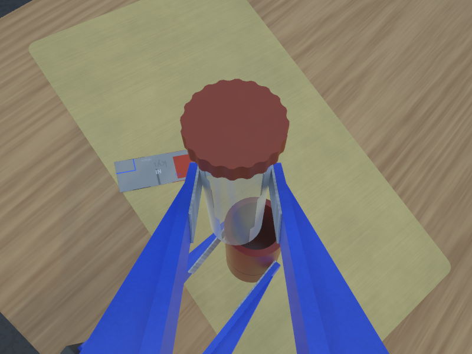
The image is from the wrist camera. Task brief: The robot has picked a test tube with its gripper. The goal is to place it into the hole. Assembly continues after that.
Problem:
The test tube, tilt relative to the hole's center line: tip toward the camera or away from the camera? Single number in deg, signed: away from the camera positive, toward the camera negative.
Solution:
1
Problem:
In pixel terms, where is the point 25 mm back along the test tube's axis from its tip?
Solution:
(235, 202)
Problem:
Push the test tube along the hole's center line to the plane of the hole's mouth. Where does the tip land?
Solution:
(236, 227)
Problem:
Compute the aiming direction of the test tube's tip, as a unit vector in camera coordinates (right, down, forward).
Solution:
[0.00, 0.45, 0.89]
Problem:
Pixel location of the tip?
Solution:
(236, 220)
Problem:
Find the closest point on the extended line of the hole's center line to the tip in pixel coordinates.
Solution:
(256, 218)
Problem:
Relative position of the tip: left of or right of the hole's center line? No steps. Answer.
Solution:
left
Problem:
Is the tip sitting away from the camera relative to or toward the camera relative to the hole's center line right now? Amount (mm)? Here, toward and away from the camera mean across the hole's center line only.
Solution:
toward, 2 mm
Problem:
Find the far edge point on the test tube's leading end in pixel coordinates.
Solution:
(238, 199)
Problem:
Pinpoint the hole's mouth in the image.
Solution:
(255, 225)
